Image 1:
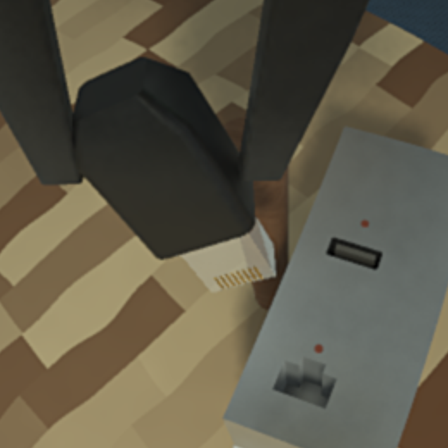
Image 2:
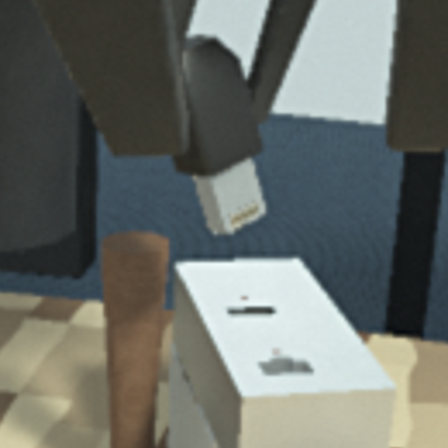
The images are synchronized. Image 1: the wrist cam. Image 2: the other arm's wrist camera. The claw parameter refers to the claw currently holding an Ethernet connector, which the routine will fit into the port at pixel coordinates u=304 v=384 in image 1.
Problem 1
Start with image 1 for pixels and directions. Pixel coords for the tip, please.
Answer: (243, 269)
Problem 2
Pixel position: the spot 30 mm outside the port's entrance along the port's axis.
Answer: (303, 325)
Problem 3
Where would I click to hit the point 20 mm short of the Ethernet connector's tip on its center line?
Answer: (190, 195)
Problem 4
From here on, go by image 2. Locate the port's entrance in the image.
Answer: (285, 367)
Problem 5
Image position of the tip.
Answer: (238, 222)
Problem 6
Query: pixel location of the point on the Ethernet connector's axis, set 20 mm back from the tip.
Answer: (214, 140)
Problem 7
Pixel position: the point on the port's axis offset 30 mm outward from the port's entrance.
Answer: (295, 247)
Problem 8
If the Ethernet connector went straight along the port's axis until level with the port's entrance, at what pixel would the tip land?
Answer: (230, 362)
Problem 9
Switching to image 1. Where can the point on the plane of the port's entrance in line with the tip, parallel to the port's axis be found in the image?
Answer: (258, 347)
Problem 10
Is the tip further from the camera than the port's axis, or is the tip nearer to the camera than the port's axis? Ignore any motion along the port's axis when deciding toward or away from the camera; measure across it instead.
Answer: further
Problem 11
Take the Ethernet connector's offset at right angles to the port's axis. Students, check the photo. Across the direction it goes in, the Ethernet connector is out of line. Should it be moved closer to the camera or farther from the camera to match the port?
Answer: Closer
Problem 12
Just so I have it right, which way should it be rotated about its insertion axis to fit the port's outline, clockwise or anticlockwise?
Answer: Clockwise
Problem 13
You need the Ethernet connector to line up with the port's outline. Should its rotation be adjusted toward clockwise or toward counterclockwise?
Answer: It should be adjusted toward clockwise.
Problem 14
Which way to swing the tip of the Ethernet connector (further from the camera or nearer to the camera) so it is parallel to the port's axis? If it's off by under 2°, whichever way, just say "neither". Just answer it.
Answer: further
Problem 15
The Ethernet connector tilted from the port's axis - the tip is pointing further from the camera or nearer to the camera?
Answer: nearer
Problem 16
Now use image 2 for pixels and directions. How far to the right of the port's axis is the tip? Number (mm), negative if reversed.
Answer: -13.1
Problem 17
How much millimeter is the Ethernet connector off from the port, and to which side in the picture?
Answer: 13.1 mm to the left
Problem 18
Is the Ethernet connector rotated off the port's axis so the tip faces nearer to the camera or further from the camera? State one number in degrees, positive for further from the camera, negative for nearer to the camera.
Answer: 5
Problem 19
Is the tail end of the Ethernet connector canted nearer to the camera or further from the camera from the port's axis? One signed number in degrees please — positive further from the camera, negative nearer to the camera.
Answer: -5
